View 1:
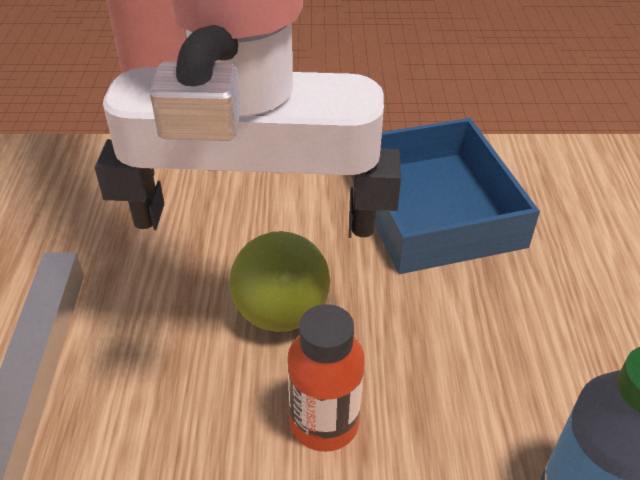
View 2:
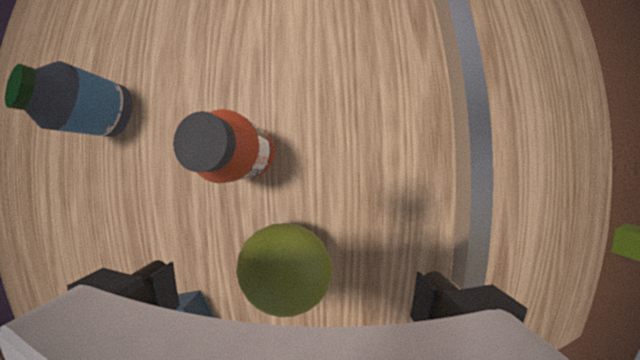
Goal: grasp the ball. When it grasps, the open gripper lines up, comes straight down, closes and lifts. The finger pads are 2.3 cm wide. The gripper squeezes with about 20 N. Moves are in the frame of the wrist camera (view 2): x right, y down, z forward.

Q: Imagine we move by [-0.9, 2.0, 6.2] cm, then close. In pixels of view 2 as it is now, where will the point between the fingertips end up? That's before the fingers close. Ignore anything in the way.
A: [288, 284]

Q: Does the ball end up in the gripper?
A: Yes

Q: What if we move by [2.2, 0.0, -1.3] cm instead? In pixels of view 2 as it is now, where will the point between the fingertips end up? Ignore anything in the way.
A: [346, 311]

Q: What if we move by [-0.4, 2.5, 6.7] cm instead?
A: [296, 288]

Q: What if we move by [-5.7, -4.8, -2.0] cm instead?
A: [136, 183]

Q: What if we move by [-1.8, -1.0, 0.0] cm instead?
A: [246, 272]

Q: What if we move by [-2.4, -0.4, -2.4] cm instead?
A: [215, 309]

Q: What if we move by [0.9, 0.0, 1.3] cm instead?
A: [312, 285]

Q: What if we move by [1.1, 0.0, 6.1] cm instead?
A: [317, 257]

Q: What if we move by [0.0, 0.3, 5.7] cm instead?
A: [300, 262]
